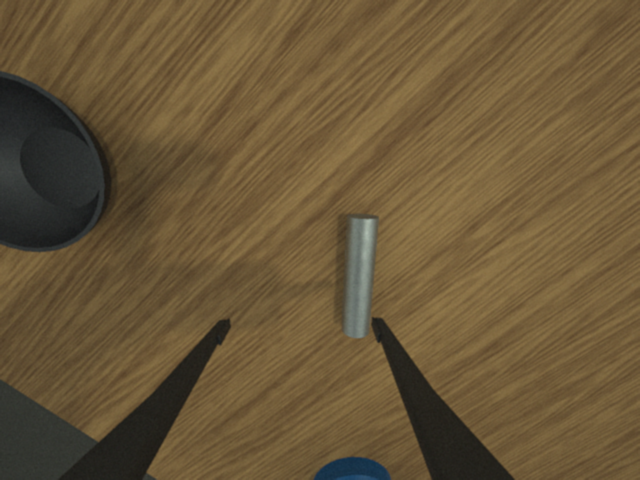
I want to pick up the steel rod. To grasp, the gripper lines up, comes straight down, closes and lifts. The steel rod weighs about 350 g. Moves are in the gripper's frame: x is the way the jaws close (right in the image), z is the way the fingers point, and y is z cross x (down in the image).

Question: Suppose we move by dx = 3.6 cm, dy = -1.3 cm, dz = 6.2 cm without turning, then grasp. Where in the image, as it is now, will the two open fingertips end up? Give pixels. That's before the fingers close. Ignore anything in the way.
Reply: [296, 266] and [398, 264]

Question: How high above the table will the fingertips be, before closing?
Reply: 0.3 cm

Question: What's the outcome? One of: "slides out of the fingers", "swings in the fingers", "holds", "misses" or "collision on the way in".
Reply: holds

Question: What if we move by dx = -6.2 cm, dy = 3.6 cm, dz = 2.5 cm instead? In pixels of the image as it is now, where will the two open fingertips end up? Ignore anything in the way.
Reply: [162, 347] and [279, 346]

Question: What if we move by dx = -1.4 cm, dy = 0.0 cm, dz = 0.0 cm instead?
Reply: [207, 322] and [348, 320]

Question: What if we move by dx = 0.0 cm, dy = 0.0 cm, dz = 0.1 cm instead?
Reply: [231, 322] and [371, 320]

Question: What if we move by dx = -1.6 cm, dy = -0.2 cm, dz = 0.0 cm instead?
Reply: [204, 320] and [345, 318]

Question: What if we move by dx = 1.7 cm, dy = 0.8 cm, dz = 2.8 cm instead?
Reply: [268, 310] and [386, 308]

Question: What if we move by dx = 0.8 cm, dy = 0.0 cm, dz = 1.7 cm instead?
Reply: [250, 308] and [377, 306]

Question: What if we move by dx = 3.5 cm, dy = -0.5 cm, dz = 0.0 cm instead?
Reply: [288, 314] and [429, 313]
